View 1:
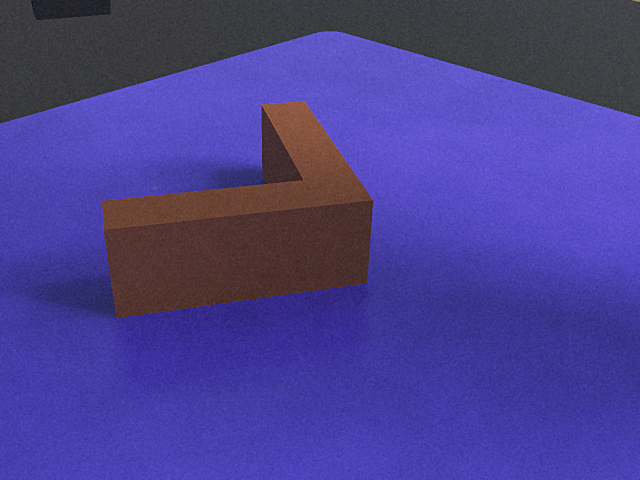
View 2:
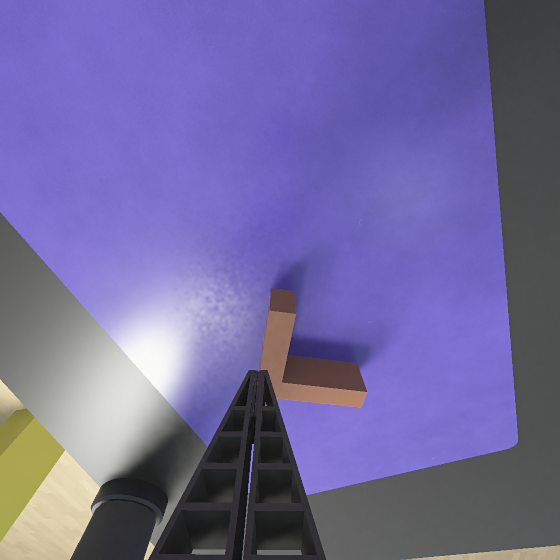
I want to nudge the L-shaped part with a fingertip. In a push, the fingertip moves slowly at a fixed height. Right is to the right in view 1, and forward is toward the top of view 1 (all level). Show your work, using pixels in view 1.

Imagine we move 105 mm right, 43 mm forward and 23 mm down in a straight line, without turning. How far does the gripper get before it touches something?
Path of the gripper's tip: (71, 12) to (446, 57)
Height above the table: 100 mm to 77 mm
Nothing is in the way.
Answer: All the way
